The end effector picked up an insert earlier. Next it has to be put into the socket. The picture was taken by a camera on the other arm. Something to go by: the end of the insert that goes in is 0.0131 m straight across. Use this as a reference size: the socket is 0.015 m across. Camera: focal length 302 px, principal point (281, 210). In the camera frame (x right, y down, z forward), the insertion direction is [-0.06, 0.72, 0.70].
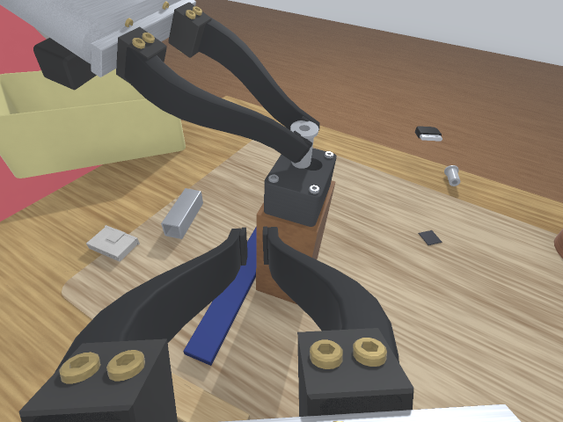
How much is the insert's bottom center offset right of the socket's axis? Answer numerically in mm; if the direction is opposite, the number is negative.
-8
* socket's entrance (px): (311, 164)
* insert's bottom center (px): (301, 162)
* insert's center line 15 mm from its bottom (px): (302, 144)
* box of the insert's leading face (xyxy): [291, 156, 310, 168]
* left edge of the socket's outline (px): (301, 162)
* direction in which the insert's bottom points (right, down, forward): [-0.03, 0.66, 0.75]

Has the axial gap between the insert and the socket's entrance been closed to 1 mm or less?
yes
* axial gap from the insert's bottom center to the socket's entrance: 1 mm
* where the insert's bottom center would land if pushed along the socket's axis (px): (301, 163)
